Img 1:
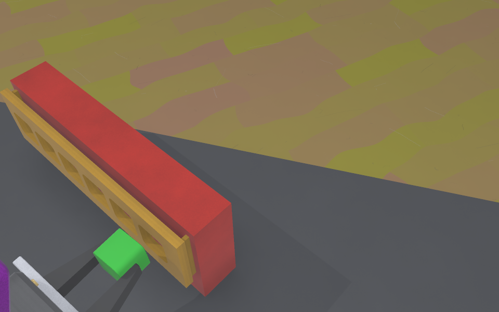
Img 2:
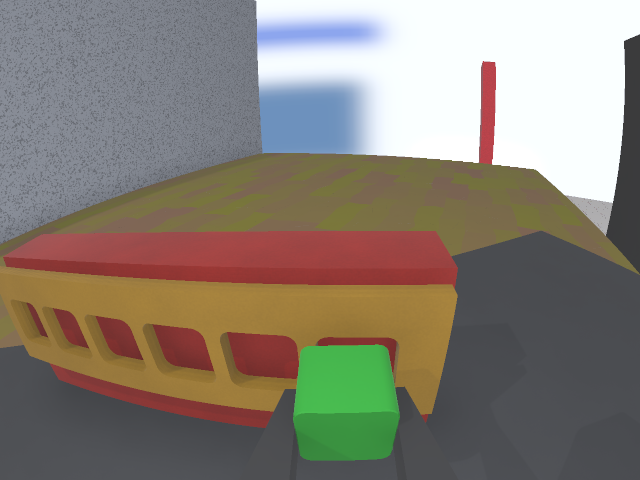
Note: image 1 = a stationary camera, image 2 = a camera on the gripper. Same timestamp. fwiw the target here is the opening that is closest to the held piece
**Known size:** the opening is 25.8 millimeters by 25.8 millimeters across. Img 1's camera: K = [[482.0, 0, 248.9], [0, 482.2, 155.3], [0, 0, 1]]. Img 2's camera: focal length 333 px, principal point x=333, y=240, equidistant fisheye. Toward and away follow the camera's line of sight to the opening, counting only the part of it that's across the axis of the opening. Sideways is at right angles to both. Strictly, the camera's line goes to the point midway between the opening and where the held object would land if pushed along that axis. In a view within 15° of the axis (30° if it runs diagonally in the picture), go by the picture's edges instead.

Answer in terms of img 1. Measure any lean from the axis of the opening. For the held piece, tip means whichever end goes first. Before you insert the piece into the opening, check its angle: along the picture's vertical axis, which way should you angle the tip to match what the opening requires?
Down
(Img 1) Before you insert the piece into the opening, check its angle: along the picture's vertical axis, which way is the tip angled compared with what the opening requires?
Up
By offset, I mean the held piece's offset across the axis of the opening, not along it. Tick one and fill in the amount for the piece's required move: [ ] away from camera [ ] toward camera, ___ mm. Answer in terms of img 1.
Away from camera, 4.5 mm
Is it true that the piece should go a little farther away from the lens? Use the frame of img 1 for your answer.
Yes
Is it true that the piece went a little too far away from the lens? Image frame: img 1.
No
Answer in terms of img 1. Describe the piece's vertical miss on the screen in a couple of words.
Too far up
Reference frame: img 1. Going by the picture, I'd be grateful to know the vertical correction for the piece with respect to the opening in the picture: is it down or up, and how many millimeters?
Down, 6.8 mm
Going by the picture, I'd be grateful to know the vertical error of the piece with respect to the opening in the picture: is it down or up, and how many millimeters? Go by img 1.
Up, 6.8 mm
